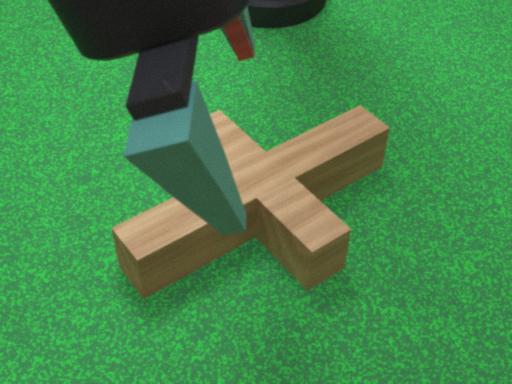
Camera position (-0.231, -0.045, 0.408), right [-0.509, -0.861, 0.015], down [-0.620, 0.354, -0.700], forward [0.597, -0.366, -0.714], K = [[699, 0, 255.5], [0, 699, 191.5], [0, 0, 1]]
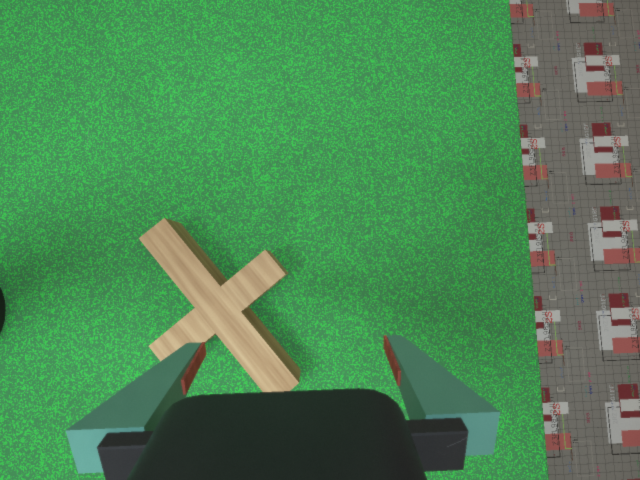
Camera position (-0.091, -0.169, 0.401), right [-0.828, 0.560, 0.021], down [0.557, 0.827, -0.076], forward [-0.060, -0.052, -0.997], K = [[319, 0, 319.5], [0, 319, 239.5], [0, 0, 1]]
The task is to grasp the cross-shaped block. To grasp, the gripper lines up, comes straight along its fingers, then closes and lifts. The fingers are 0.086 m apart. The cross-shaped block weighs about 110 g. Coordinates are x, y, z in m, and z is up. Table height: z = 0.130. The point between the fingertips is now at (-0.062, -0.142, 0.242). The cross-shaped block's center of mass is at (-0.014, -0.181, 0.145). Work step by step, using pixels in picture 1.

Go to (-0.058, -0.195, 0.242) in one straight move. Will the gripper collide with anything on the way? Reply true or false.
Path of the gripper's tip: (242, 128) to (353, 79)
Height above the table: 0.112 m to 0.112 m
Nothing is in the way.
Answer: false
